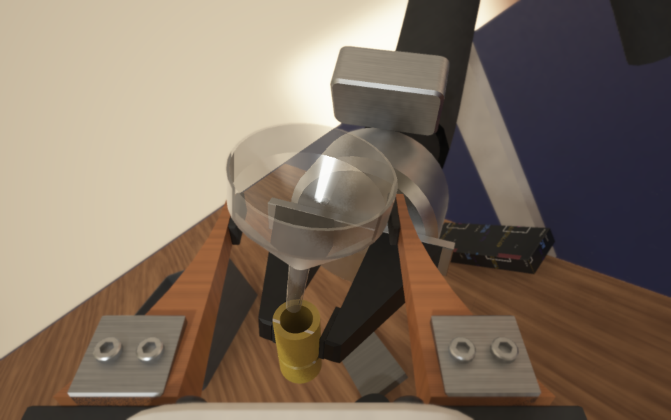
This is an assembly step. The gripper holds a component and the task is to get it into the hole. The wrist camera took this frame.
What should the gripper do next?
Tilt the component's tail end 8.6° to the left, pivoting on its tip. Shift the component 4.9 mm toward the viewer. Then slide it straight in.
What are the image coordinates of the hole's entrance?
(296, 318)
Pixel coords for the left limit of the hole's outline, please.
(279, 321)
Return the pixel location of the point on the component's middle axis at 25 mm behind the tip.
(300, 259)
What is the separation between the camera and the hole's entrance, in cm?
15.7 cm
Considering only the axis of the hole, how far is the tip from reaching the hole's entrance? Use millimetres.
0.7 mm
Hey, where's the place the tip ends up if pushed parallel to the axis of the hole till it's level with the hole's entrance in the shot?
(293, 307)
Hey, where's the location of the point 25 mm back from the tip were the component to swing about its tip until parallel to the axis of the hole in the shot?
(288, 258)
